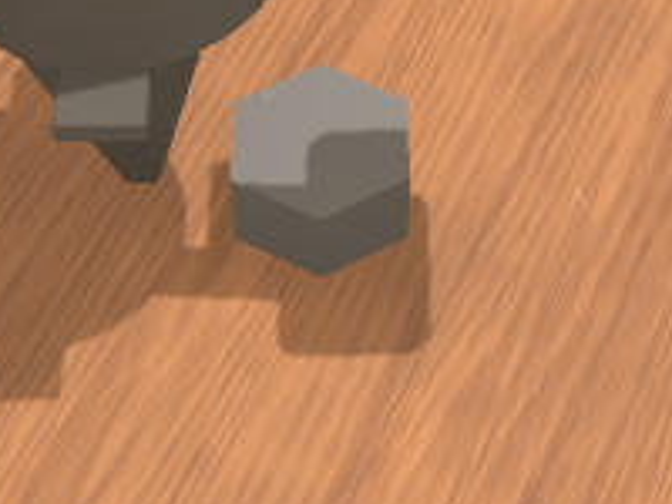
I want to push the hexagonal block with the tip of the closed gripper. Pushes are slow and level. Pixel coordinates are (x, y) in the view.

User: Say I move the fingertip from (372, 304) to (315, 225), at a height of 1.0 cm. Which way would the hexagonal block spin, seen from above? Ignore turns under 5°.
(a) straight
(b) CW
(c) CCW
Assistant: b

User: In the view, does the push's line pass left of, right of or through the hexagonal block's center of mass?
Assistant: Left of it

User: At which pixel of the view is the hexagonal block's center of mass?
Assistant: (321, 169)
